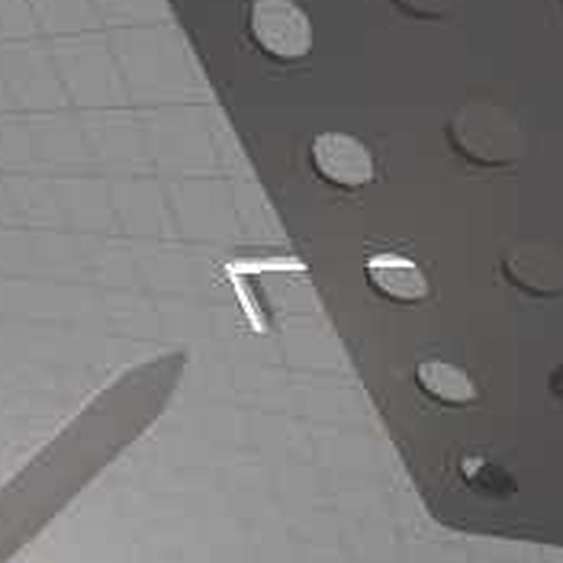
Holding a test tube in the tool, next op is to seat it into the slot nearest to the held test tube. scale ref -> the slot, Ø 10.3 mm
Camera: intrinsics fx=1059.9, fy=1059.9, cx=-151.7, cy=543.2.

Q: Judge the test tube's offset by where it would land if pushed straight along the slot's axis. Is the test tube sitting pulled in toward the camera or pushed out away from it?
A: Pulled in toward the camera, 3.8 mm.
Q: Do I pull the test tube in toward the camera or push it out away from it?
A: Push it out away from the camera, 3.8 mm.
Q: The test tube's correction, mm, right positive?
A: -1.6 mm
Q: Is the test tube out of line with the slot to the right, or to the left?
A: right
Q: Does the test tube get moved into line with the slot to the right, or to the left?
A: left
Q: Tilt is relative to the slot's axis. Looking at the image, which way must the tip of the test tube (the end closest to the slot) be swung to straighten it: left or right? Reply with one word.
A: left
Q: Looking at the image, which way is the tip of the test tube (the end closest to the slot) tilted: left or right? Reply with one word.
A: right
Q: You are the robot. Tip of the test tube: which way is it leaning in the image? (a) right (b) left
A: a
